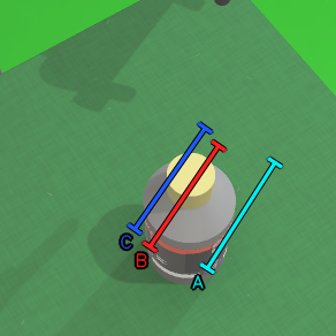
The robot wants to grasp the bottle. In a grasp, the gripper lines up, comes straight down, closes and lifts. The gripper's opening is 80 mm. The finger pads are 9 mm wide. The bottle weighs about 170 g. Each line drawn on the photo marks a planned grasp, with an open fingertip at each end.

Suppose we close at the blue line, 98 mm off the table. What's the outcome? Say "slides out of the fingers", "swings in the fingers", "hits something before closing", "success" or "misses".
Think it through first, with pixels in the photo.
Open fingertips: (134, 229) and (205, 128)
Way in: clear.
The fingers overlap it by 19 mm from their tips.
They meet a corner or a slope.
That's too steep for friction to hold.
Answer: slides out of the fingers
